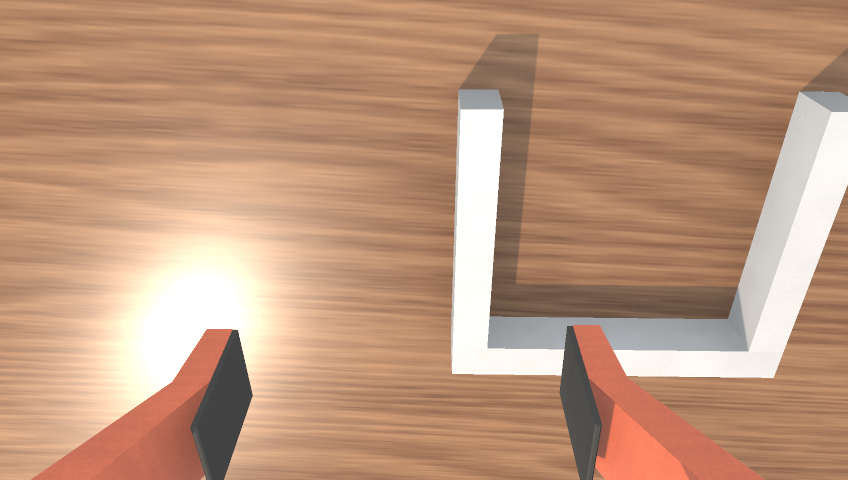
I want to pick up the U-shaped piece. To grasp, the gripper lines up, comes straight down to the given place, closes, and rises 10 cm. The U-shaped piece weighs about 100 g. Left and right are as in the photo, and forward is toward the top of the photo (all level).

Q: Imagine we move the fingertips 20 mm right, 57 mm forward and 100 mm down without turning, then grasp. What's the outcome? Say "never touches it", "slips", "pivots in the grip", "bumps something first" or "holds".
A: never touches it

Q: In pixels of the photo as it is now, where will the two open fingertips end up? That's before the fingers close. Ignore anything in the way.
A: (354, 42) and (589, 37)

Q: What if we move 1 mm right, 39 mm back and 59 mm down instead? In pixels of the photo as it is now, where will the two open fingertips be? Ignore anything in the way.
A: (305, 335) and (525, 332)

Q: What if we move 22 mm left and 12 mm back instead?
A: (169, 397) and (472, 394)

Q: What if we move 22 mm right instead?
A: (331, 364) and (649, 360)
